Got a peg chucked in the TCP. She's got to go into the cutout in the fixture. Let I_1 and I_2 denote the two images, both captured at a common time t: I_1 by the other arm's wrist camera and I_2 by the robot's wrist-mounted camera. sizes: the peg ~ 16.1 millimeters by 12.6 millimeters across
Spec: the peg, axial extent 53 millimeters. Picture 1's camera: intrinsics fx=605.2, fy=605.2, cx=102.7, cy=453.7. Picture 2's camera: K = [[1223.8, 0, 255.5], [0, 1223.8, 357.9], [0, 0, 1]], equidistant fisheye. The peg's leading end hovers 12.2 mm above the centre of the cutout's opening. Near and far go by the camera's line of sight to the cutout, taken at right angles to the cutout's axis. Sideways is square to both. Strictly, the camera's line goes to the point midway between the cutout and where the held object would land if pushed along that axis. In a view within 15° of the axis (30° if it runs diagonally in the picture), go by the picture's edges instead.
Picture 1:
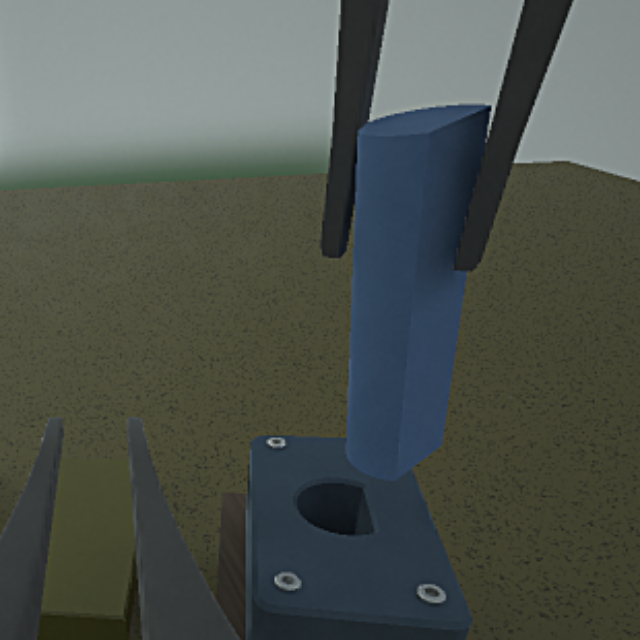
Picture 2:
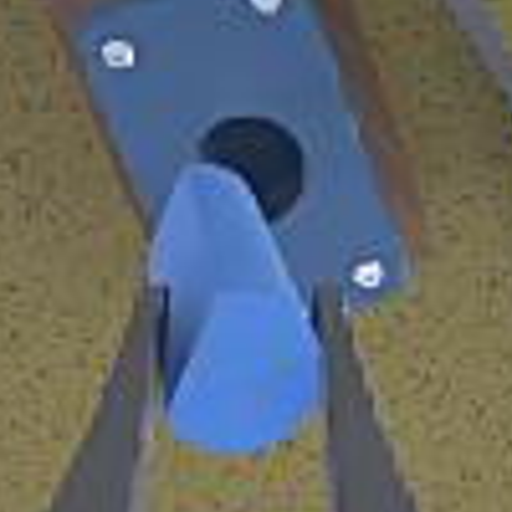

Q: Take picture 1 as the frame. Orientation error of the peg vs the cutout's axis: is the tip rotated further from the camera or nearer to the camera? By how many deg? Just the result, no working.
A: Further, 5.4°
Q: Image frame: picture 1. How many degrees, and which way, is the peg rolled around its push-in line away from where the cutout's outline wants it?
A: 44.3° clockwise.
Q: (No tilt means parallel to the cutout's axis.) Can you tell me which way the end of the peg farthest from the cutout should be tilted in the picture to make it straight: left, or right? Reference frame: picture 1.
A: Right
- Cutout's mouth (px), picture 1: x=342, y=504
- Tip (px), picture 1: x=394, y=452
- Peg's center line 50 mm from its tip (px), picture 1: x=423, y=144
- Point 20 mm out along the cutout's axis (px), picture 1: x=358, y=412
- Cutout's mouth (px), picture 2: x=247, y=174
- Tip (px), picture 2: x=198, y=222
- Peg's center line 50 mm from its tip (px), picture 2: x=233, y=362
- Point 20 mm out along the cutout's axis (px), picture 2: x=250, y=226
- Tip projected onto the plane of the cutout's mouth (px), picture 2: x=199, y=190
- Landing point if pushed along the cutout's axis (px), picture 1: x=382, y=507
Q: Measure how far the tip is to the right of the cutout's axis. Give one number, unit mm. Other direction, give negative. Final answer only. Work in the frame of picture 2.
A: -7
